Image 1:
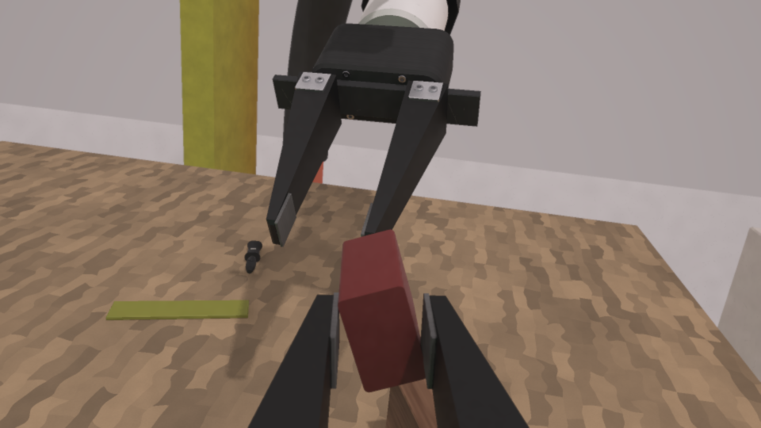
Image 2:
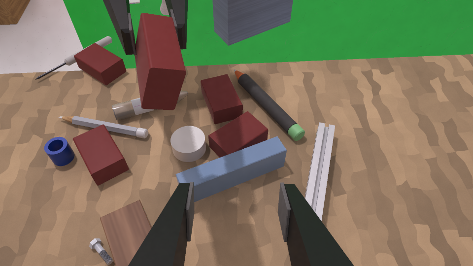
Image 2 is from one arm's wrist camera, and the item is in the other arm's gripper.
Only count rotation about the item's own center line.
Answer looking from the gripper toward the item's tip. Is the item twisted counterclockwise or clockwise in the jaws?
counterclockwise
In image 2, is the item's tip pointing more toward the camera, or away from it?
toward
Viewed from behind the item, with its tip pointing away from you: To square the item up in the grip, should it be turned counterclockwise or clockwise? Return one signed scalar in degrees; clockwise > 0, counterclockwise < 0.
16
